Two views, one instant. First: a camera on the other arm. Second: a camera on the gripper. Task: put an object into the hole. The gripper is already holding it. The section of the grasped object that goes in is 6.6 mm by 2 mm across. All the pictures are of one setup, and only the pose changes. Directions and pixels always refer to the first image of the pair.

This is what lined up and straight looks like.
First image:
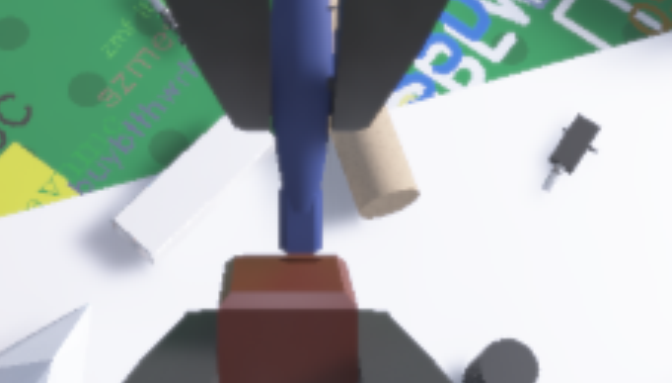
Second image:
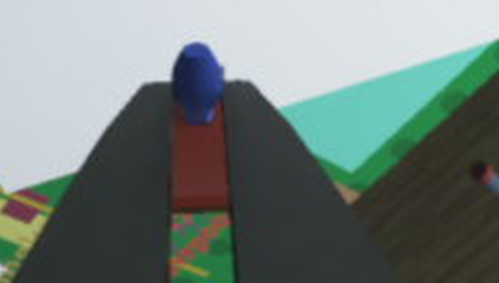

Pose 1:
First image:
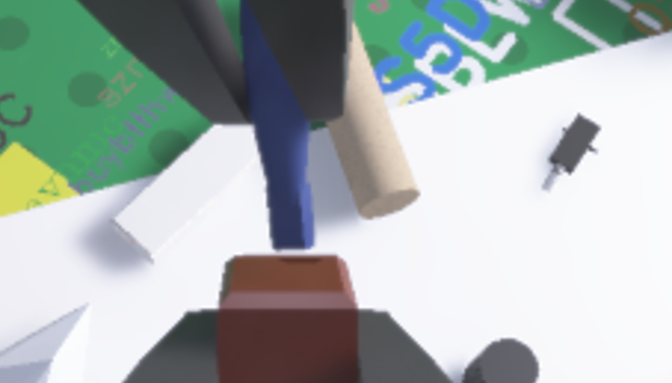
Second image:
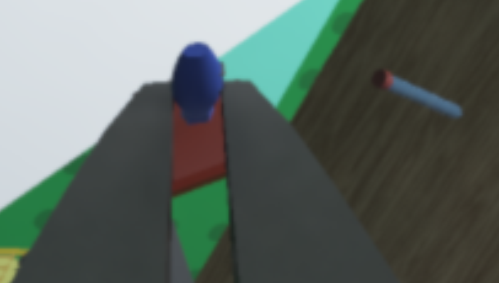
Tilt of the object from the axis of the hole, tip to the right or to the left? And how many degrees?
5° right

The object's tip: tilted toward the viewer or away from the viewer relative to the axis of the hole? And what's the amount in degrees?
2° toward

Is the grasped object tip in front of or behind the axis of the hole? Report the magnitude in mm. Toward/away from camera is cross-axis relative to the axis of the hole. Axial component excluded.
5.6 mm in front

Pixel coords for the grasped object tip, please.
(292, 249)

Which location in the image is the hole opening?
(301, 260)

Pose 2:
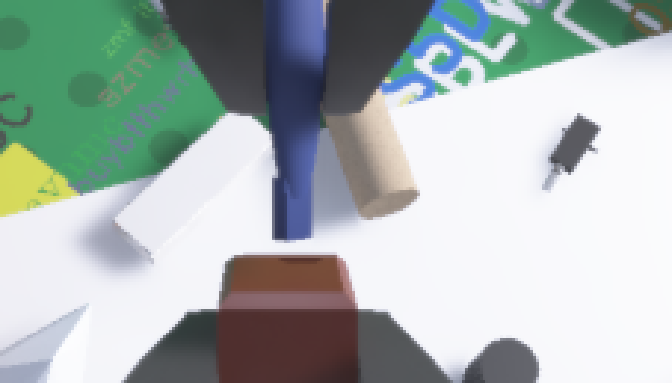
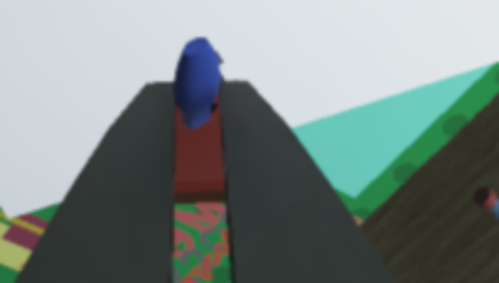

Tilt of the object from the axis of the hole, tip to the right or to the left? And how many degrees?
0°

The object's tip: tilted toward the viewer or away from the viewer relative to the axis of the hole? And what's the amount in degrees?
2° away

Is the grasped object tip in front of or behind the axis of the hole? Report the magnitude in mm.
4.0 mm in front

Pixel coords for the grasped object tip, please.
(295, 239)

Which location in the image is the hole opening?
(301, 260)

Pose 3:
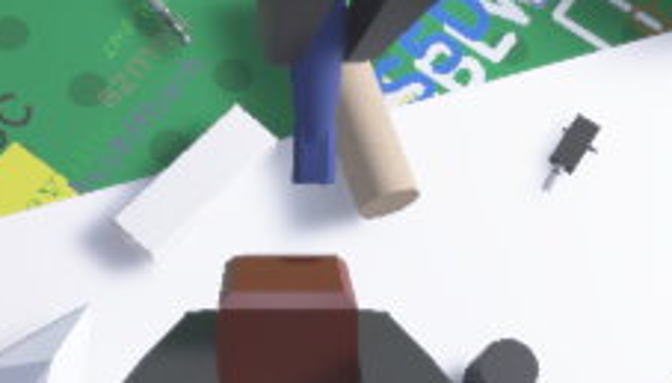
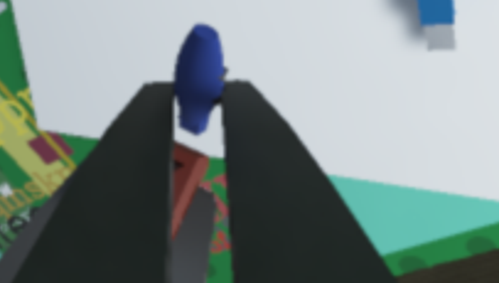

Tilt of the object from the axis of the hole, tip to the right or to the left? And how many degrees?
1° left

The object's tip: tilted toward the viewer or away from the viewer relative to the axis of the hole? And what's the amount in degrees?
7° toward

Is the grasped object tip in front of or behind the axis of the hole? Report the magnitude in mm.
6.8 mm behind

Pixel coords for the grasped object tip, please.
(313, 184)

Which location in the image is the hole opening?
(301, 260)

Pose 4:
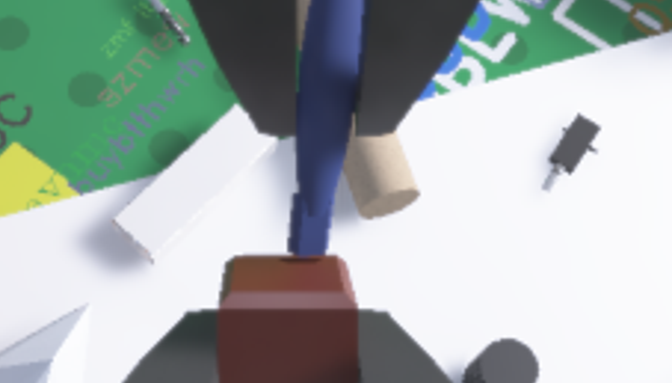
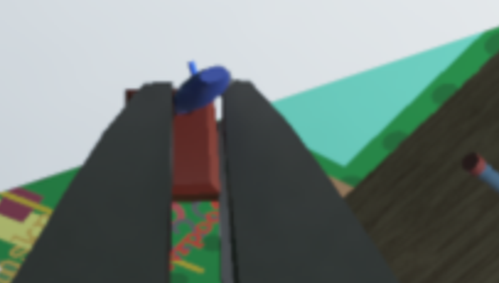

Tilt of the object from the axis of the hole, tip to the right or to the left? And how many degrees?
6° left

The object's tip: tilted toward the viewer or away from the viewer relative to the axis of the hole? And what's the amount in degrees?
7° away

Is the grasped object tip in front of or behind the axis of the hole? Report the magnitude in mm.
0.2 mm behind

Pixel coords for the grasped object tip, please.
(309, 253)

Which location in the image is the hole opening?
(301, 260)
